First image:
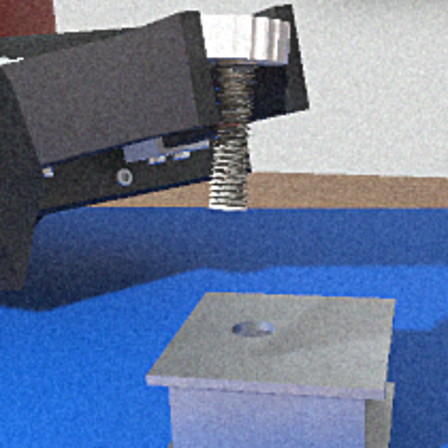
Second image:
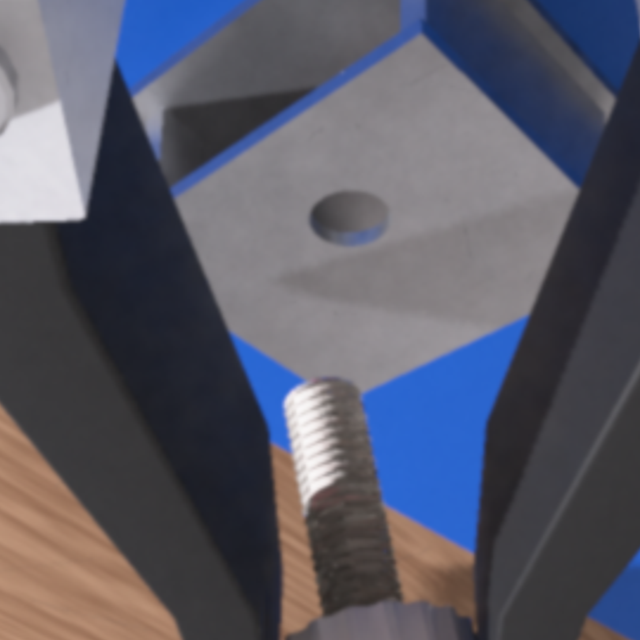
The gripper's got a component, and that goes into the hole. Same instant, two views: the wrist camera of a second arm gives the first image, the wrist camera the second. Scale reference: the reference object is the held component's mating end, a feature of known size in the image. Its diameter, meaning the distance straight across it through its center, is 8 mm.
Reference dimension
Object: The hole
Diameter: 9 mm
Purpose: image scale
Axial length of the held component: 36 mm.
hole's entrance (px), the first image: (253, 328)
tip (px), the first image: (228, 208)
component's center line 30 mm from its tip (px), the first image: (238, 52)
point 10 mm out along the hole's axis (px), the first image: (251, 282)
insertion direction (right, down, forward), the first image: [0.05, 0.96, 0.26]
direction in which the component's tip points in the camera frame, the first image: [-0.06, 0.99, 0.13]
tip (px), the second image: (322, 399)
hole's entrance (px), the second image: (350, 219)
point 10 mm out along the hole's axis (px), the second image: (349, 294)
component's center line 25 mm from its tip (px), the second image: (365, 618)
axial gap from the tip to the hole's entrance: 25.2 mm
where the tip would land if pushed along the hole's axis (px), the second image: (325, 199)
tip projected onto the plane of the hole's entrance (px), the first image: (233, 328)

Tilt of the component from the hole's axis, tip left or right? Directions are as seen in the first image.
left

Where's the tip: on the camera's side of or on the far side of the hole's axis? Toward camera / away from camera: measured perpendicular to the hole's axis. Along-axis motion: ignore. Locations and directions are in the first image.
far side

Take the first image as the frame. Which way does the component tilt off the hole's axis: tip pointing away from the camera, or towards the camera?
towards

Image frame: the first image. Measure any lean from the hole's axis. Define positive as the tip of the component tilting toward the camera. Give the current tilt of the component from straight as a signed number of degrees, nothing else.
8.4

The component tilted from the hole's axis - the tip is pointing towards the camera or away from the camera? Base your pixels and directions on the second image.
away

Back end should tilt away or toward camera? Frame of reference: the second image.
away
